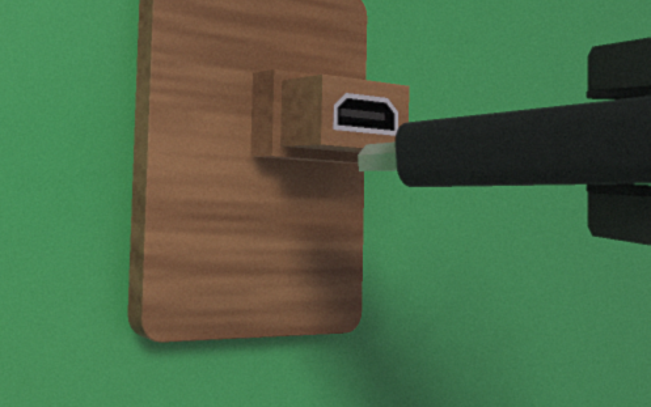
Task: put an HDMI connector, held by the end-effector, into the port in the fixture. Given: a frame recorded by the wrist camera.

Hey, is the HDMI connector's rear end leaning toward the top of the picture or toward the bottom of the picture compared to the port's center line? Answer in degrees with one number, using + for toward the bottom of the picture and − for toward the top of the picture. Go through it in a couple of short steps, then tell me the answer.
Tip at x=386, y=157
30 mm back along its center line: x=580, y=145
If it were straight, that would be at x=581, y=153
The difference has a component of 8.0 px toward the top of the picture
At about 7.47 px/mm, that's 8.0 / 7.47 = 1.1 mm
Its rear end leans asin(1.1 / 30) = 2° that way, so its tip points toward the bottom of the picture
Answer: -2

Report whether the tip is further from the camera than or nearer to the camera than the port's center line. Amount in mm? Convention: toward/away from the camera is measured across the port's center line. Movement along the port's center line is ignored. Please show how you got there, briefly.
Tip at x=386, y=157, port at x=366, y=114
Gap along the axis ≈ 9.0 mm
Pushed straight in, it lands at x=343, y=158
Its miss has a component of 25.5 px nearer to the camera
Scale that way ≈ 3.96 px/mm
Offset = 25.5 / 3.96 = 6.4 mm
Answer: Nearer, 6.4 mm

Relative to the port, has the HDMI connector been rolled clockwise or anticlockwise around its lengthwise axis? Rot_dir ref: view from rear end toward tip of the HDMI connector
Anticlockwise

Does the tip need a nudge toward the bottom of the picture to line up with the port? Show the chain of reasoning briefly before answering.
Tip at x=386, y=157, port at x=366, y=114
Gap along the axis ≈ 9.0 mm
Pushed straight in, it lands at x=343, y=158
Its miss has a component of 42.9 px toward the bottom of the picture
Scale that way ≈ 5.4 px/mm
Offset = 42.9 / 5.4 = 7.9 mm
Answer: No
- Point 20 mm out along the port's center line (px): x=470, y=105
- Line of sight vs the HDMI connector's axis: 51 degrees
